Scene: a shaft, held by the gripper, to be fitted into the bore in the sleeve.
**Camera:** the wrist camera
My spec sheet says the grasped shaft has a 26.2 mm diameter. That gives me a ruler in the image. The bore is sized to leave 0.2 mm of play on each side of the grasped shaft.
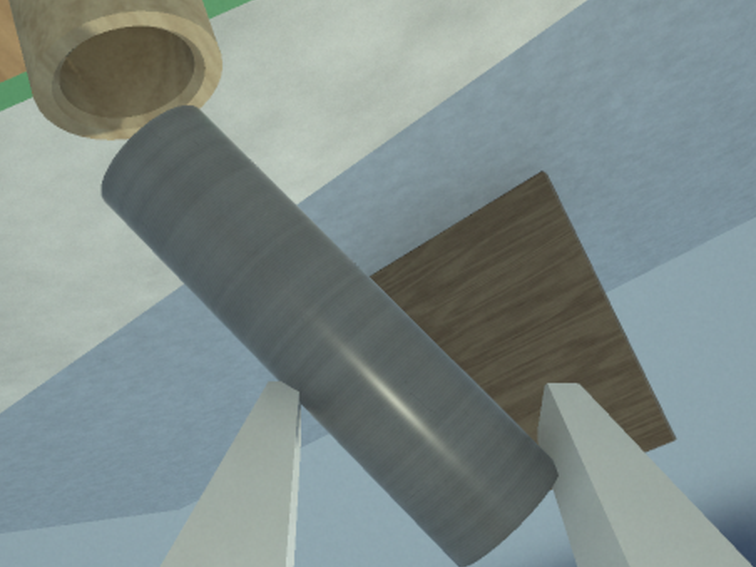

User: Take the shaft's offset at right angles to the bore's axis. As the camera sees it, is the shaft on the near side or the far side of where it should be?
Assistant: the far side

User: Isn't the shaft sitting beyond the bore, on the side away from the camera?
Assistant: Yes

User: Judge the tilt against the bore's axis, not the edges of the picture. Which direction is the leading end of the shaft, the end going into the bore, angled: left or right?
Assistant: left

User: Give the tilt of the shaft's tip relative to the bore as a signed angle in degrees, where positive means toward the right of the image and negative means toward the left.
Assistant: -26°

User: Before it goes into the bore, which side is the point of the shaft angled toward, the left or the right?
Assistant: It's angled toward the left.

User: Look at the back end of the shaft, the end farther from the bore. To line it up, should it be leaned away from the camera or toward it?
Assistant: Toward it

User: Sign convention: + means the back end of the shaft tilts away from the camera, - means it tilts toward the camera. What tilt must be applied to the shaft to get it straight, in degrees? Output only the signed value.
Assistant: -7
